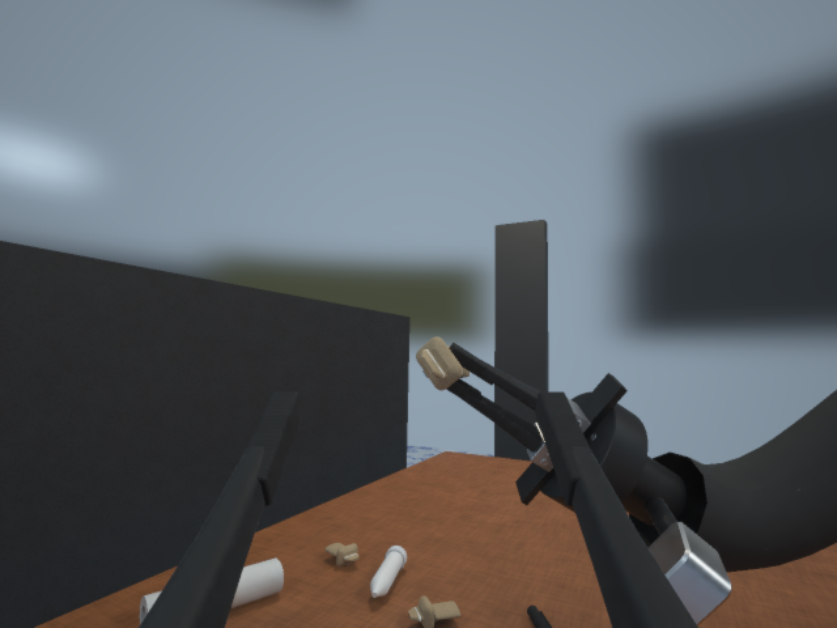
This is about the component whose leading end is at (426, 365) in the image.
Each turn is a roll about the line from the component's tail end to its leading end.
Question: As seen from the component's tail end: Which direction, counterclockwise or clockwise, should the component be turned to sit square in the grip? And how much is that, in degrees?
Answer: 14° clockwise
